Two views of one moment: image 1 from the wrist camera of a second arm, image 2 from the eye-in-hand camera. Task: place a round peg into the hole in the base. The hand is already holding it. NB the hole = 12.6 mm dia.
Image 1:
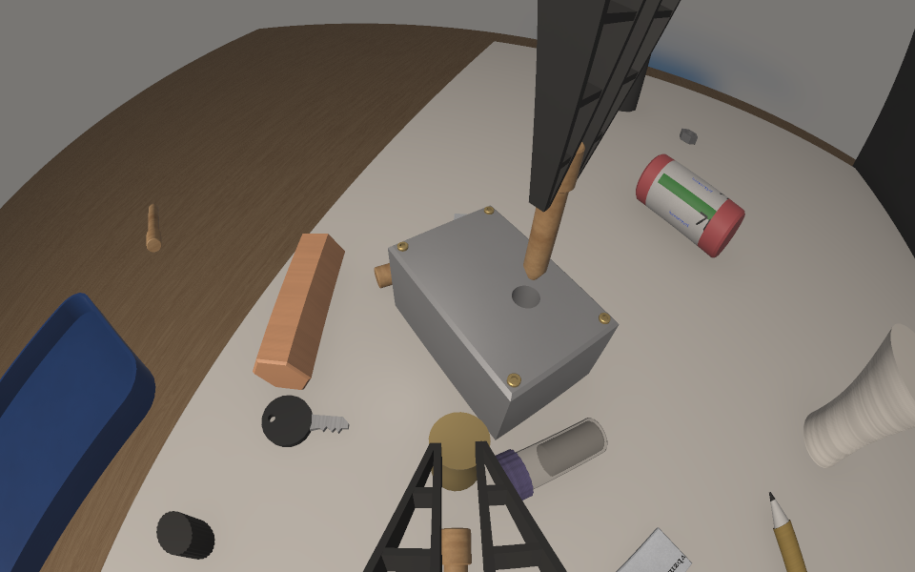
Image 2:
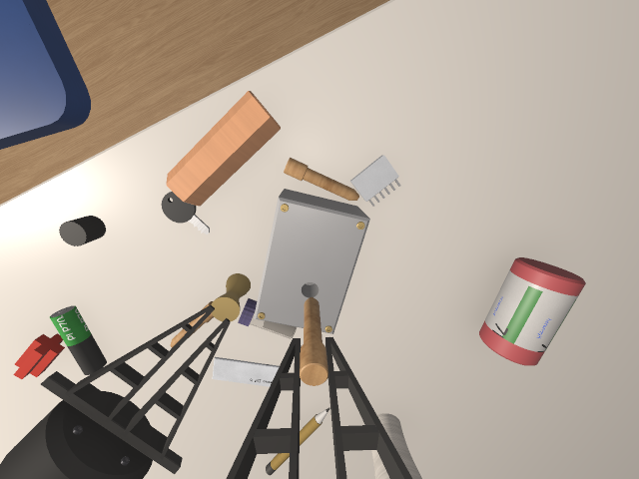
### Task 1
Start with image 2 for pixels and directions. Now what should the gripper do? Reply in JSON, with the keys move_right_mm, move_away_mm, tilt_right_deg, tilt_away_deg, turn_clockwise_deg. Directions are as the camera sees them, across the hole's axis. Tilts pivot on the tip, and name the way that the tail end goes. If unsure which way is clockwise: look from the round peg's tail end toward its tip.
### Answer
{"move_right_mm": -0.8, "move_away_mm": -0.1, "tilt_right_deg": 0, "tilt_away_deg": 0, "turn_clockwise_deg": 0}
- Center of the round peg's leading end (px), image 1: (532, 276)
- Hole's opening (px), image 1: (526, 296)
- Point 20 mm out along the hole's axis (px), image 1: (534, 264)
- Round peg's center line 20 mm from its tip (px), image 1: (542, 240)
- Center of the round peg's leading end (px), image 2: (311, 300)
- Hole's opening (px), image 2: (310, 290)
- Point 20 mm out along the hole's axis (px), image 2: (310, 305)
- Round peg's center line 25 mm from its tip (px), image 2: (312, 323)
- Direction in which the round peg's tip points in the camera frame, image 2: [-0.01, -0.30, 0.95]
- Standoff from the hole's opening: 12.9 mm
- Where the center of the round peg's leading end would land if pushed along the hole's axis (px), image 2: (311, 290)
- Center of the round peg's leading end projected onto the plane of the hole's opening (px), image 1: (527, 295)
